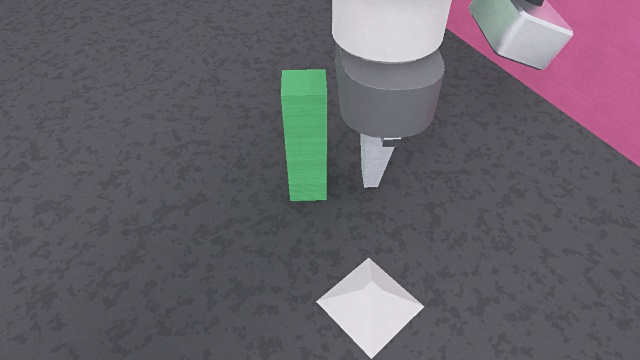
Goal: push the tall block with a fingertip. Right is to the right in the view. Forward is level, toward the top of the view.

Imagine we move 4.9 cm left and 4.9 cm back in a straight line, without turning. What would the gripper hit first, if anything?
The tall block
